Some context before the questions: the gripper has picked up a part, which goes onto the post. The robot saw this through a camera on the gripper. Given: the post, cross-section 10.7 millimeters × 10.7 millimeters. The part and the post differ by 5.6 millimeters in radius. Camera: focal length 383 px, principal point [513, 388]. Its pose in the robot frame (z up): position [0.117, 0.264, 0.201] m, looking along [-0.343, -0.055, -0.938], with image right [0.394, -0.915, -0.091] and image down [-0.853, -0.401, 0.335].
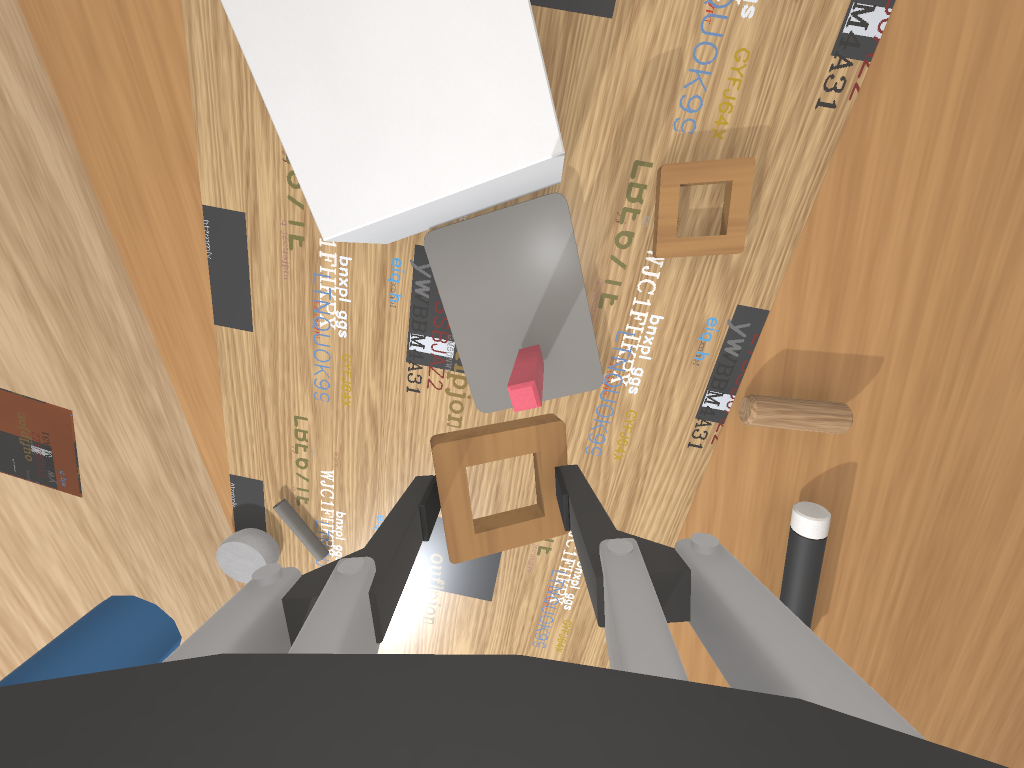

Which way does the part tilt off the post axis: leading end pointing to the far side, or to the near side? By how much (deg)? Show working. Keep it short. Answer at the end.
Leading end at [501, 481]
10 mm back along its center line: [509, 497]
If it were straight, that would be at [497, 500]
The difference has a component of 4.1 px to the near side
At about 2.93 px/mm, that's 4.1 / 2.93 = 1.4 mm
Its back end leans asin(1.4 / 10) = 8° that way, so its leading end points to the far side
=> far side, 8 degrees

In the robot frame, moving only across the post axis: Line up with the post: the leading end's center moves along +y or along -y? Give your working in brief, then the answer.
Move right ≈ 2.1 mm, along [0.23, -0.97, 0.00]
Move to the far side ≈ -16.4 mm, along [-0.97, -0.23, 0.00]
y: 2.1 × -0.97 + -16.4 × -0.23 = 1.7 mm
=> +y

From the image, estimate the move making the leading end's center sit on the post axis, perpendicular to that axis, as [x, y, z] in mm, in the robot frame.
[16.4, 1.7, 0.0]

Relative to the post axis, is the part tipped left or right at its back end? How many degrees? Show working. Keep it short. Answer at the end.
Leading end at [501, 481]
10 mm back along its center line: [509, 497]
If it were straight, that would be at [497, 500]
The difference has a component of 12.0 px right
At about 3.5 px/mm, that's 12.0 / 3.5 = 3.4 mm
Its back end leans asin(3.4 / 10) = 20° that way, so its leading end points left
=> right, 20 degrees

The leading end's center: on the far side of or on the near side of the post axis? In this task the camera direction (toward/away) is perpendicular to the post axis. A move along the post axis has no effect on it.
far side

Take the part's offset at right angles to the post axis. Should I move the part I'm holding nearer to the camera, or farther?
I should move it nearer.

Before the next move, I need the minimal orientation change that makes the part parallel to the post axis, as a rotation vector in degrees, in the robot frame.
[-18, -13, 0]

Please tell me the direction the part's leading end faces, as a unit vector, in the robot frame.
[-0.21, 0.30, -0.93]

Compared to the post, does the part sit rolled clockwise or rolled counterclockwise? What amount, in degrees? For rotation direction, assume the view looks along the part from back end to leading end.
clockwise, 11 degrees

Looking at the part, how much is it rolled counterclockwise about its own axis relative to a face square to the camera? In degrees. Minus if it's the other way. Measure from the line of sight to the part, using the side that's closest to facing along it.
-19

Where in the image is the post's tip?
[524, 398]

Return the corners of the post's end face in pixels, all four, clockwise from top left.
[511, 390], [531, 386], [536, 405], [516, 409]

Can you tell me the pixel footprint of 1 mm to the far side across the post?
2.5

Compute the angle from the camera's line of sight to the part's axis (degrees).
32 degrees

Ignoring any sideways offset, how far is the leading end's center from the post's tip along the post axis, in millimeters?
31.4 mm

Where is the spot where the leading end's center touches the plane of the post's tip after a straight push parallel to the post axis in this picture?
[511, 435]
